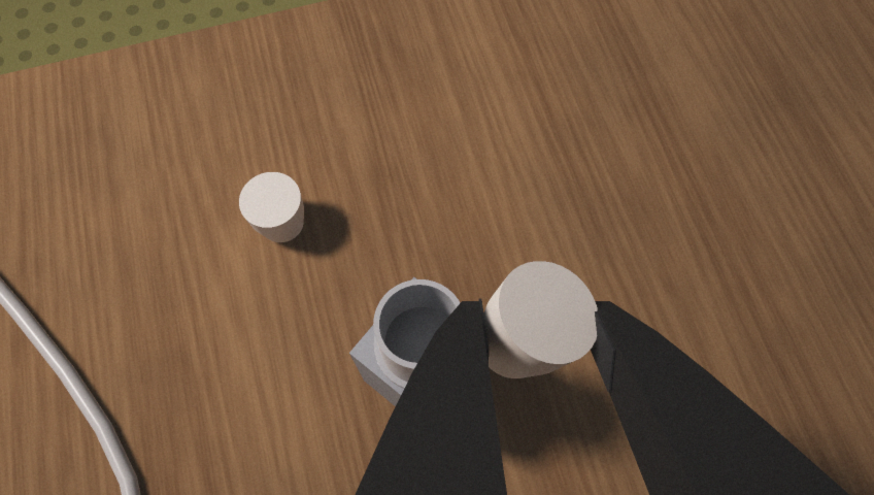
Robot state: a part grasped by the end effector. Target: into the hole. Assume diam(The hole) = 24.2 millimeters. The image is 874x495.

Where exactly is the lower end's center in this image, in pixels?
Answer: (510, 342)
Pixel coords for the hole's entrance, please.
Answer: (419, 323)
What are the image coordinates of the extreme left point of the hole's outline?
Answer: (379, 323)
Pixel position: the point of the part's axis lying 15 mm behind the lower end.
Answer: (534, 323)
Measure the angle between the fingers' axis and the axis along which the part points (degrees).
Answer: 50
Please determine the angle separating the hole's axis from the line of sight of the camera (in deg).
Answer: 15
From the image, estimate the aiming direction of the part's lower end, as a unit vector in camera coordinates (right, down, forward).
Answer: [-0.29, 0.43, 0.86]
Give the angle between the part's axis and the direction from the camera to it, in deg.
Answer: 29
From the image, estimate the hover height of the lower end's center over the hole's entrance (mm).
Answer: 24
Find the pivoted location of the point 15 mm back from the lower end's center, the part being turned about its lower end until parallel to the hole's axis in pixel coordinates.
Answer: (517, 327)
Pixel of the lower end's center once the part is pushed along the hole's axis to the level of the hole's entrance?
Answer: (502, 362)
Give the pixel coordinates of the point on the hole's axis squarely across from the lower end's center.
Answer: (417, 299)
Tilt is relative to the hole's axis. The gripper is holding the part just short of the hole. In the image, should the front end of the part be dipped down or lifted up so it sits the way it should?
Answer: up
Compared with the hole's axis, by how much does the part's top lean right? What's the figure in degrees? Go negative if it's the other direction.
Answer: +17
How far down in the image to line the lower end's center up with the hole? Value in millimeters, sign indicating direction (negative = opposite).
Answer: -12
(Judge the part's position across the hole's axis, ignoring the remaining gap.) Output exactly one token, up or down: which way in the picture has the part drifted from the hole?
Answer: down
